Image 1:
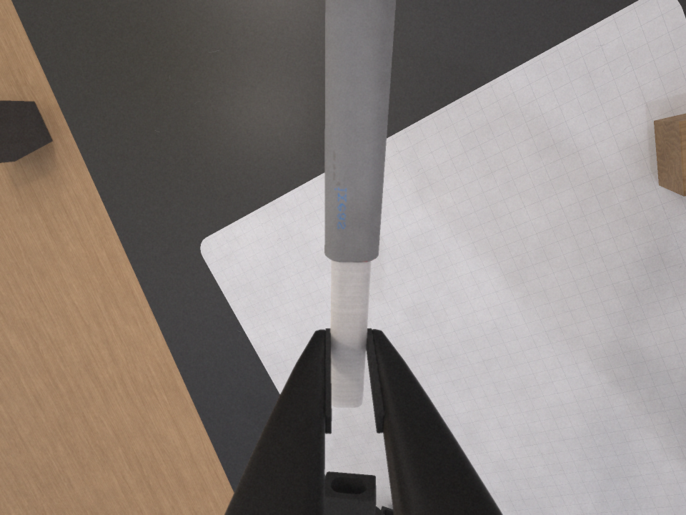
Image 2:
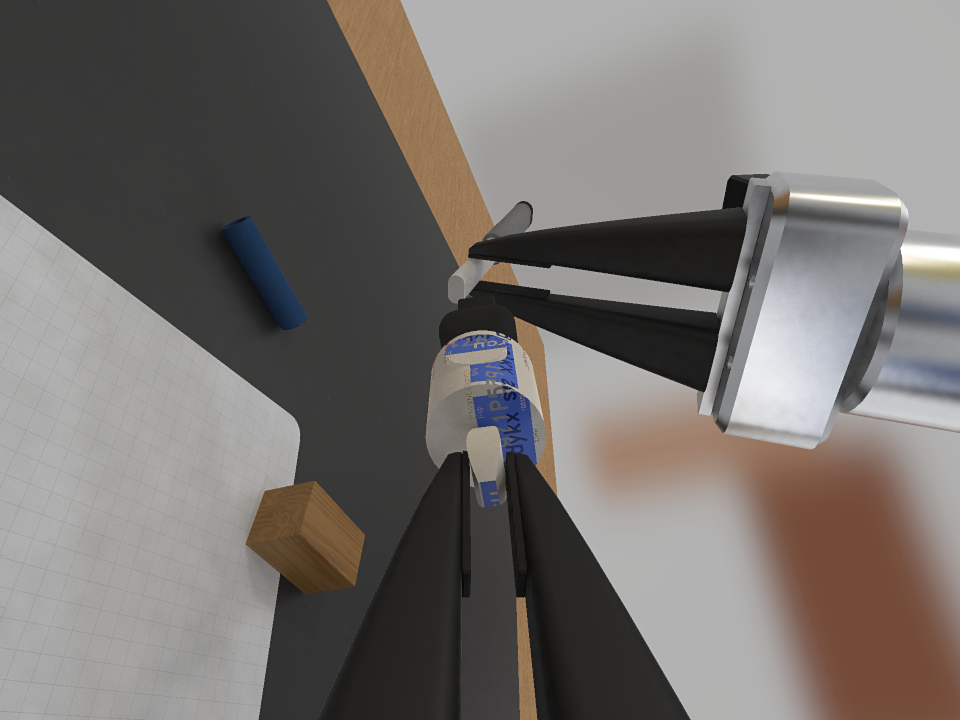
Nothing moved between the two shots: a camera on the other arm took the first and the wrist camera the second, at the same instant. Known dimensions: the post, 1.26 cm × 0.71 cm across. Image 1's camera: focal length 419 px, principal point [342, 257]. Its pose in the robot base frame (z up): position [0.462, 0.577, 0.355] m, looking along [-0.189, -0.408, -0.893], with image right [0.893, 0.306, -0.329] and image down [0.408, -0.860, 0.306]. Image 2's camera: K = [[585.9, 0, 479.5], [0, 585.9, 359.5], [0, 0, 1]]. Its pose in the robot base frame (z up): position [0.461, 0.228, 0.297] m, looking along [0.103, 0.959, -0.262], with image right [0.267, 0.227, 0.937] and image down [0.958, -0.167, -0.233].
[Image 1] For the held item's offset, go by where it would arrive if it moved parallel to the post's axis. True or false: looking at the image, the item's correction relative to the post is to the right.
False
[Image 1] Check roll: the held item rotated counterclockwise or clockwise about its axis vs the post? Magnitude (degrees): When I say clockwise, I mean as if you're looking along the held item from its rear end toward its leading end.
10 degrees counterclockwise
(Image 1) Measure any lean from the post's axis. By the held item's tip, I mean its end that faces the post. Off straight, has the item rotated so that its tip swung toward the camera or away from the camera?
Away from the camera
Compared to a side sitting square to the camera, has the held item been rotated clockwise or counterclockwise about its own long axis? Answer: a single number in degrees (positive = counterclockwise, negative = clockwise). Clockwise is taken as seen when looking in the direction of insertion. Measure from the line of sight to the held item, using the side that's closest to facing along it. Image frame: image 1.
8
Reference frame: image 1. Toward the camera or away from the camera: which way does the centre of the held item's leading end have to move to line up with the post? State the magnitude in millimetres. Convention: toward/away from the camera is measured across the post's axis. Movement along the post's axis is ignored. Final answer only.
17 mm away
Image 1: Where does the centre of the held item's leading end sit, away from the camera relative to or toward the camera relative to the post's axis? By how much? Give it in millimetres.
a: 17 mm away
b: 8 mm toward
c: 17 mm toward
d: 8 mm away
c
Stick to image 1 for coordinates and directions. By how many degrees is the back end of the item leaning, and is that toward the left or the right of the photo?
3°, toward the right.
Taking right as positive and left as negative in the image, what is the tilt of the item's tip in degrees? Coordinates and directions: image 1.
-3°
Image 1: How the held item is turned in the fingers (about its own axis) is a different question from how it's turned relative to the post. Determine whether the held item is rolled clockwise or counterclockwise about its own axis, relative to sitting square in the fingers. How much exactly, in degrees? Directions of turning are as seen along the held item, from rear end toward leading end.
10 degrees counterclockwise
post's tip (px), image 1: [346, 400]
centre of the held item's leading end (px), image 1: [349, 485]
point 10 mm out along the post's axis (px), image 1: [345, 419]
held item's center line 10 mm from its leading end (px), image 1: [349, 509]
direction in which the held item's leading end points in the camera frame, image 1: [-0.02, -0.98, -0.18]
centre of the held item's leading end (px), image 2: [479, 319]
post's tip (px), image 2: [456, 289]
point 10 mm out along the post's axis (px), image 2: [448, 297]
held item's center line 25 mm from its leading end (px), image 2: [481, 350]
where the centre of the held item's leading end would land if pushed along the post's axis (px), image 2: [495, 297]
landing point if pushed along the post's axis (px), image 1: [351, 438]
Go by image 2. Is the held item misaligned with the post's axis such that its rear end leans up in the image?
no
